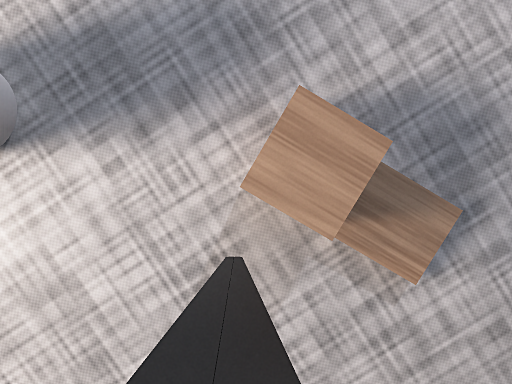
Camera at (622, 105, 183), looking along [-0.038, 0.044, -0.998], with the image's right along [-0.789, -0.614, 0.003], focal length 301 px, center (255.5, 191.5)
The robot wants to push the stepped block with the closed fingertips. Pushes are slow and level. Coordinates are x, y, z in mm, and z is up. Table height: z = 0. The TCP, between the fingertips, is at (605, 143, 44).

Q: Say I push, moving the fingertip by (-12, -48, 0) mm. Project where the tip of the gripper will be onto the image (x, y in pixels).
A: (317, 196)

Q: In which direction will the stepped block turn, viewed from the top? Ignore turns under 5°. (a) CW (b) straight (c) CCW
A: b
